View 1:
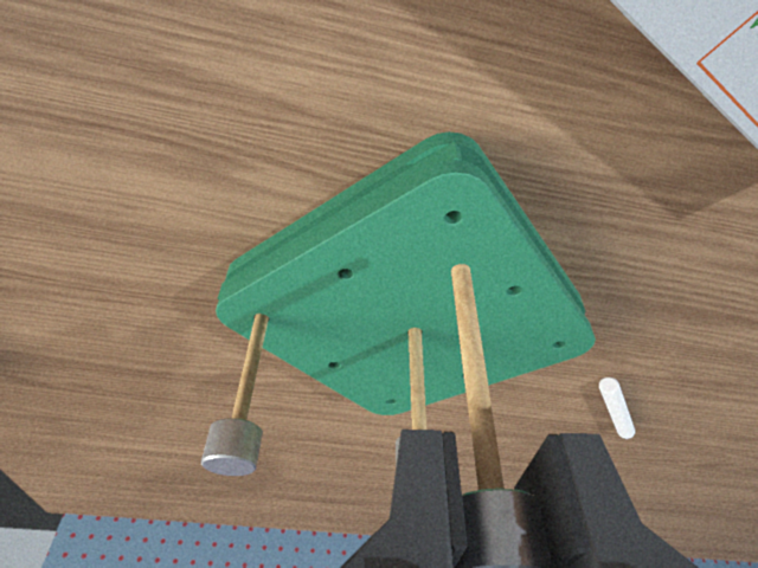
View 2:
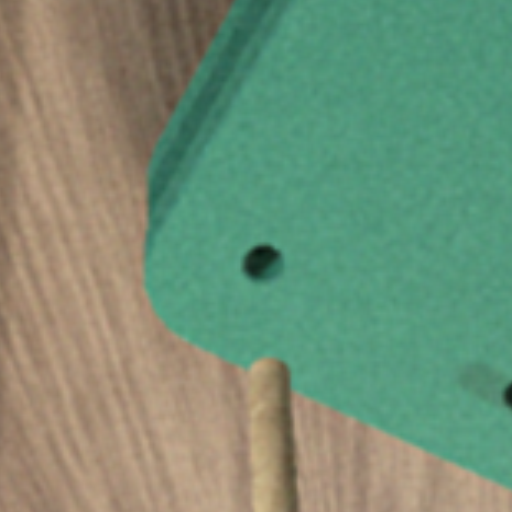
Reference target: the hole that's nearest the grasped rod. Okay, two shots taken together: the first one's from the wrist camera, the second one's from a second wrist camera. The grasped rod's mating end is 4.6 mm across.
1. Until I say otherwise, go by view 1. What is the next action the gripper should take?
It's lined up and straight, so guide it straight in.
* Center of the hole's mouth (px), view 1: (453, 218)
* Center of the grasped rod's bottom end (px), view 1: (460, 270)
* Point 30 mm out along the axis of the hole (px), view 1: (465, 301)
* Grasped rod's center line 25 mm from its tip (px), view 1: (472, 355)
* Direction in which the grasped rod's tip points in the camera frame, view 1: [0.01, -0.75, 0.66]
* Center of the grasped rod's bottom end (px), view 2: (269, 374)
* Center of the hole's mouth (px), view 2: (263, 264)
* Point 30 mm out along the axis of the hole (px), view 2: (272, 437)
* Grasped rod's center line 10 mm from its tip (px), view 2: (272, 436)
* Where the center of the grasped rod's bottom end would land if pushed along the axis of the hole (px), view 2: (263, 264)
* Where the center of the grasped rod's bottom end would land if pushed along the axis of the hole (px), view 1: (453, 218)
